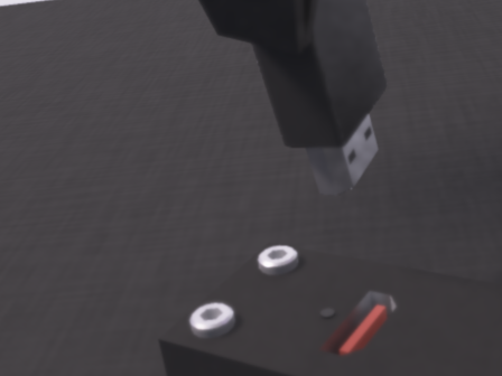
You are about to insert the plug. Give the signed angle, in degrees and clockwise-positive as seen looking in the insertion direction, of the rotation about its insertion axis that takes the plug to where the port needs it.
+3°
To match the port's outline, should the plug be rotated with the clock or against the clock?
with
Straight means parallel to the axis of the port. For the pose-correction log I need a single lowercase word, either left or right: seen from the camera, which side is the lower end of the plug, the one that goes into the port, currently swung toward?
right
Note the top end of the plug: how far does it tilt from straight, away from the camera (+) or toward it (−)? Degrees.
-8°
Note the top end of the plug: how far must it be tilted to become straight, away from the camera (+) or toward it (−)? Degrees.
8°
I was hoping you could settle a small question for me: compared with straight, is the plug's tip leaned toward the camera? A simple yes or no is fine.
No
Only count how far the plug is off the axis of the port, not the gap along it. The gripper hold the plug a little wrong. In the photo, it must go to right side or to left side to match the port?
Left side
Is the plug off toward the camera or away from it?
away
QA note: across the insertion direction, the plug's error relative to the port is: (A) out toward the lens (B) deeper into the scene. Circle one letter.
B
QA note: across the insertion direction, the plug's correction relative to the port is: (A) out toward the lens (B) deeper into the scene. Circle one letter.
A
